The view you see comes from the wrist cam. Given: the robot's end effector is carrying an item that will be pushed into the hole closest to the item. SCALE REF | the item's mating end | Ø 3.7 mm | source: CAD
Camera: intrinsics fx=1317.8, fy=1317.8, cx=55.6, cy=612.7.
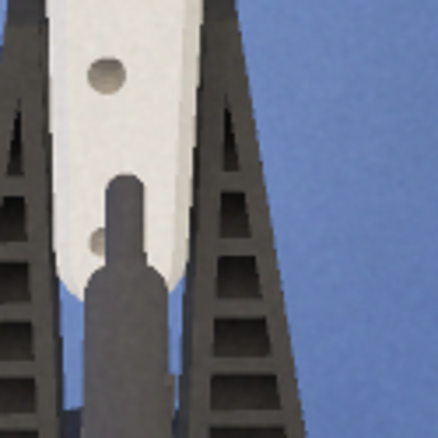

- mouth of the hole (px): (106, 76)
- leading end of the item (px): (125, 188)
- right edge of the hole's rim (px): (126, 76)
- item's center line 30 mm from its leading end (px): (126, 425)
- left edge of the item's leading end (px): (105, 189)
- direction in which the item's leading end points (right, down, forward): [0.03, -0.82, 0.57]
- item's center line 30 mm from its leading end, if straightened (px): (129, 395)
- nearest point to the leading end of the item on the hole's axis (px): (107, 189)

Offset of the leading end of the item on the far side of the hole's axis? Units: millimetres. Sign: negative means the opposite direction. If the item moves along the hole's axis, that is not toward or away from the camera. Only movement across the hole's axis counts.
0

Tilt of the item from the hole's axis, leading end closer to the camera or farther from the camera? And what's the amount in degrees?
closer, 6°

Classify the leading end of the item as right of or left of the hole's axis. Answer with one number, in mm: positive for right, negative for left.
2
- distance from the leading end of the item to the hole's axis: 2 mm
